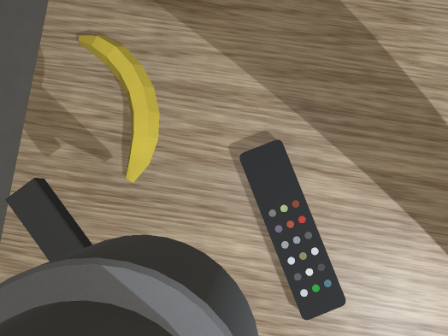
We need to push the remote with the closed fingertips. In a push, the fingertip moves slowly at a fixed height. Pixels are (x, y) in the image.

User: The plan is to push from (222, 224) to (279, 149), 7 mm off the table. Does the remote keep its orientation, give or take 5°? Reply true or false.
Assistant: false
